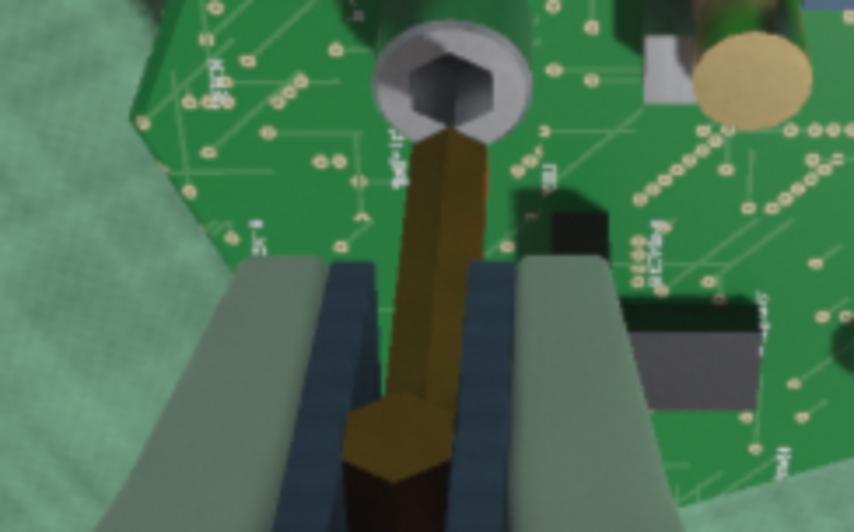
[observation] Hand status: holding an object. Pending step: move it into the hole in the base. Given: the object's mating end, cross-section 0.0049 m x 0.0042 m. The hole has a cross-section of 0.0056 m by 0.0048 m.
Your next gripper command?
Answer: It's lined up and straight, so slide it straight in.
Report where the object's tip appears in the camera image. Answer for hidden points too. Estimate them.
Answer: (450, 157)
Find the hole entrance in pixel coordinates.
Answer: (451, 91)
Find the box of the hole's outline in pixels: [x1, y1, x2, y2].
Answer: [409, 54, 493, 127]
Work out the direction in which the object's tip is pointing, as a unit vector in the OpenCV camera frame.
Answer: [-0.01, -0.55, 0.84]
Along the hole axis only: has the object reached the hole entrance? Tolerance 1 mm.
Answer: no
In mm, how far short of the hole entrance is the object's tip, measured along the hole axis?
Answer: 6.2 mm
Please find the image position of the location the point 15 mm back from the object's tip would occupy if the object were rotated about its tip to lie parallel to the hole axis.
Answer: (435, 342)
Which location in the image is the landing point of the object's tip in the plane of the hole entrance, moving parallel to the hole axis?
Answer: (455, 93)
